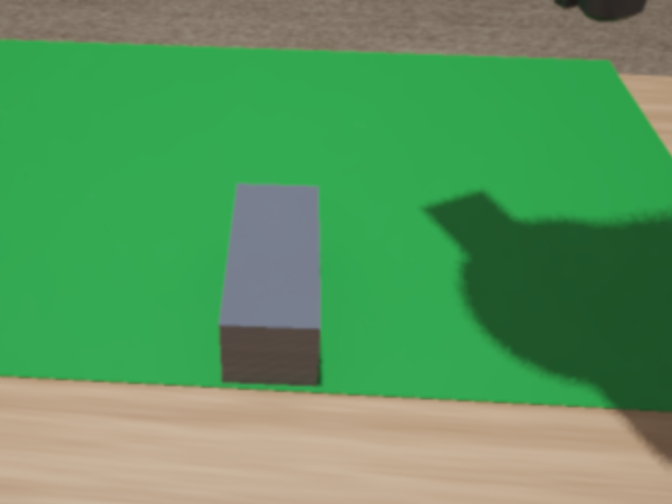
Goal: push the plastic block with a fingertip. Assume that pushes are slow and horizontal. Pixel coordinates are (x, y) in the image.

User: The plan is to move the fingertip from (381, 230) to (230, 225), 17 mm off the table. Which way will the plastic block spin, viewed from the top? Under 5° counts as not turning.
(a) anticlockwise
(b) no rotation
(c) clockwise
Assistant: a
